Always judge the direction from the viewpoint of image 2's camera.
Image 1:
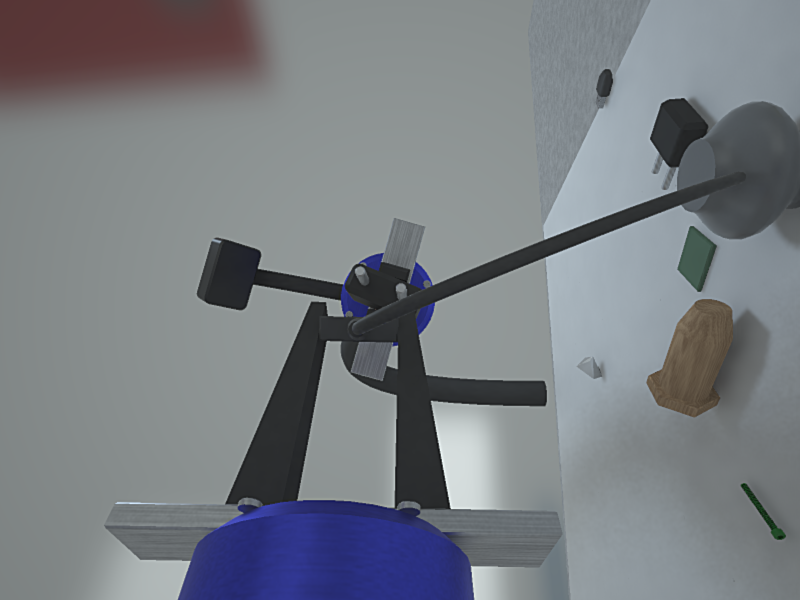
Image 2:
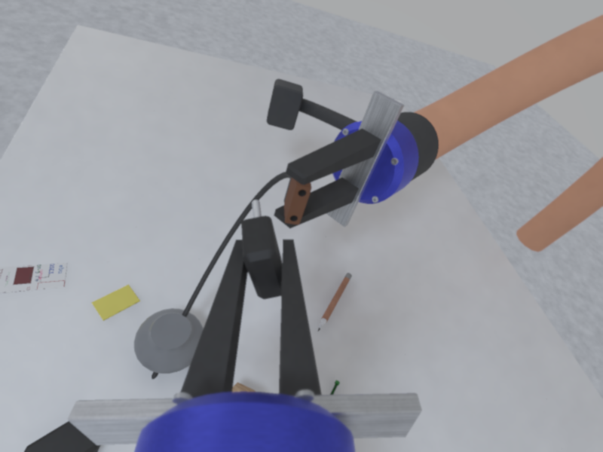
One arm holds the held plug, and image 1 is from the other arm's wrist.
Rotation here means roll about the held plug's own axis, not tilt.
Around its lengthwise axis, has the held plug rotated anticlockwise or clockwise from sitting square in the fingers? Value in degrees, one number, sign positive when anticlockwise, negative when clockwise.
7

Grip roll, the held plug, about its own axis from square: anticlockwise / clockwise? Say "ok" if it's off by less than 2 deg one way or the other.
anticlockwise

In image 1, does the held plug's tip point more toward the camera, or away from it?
toward
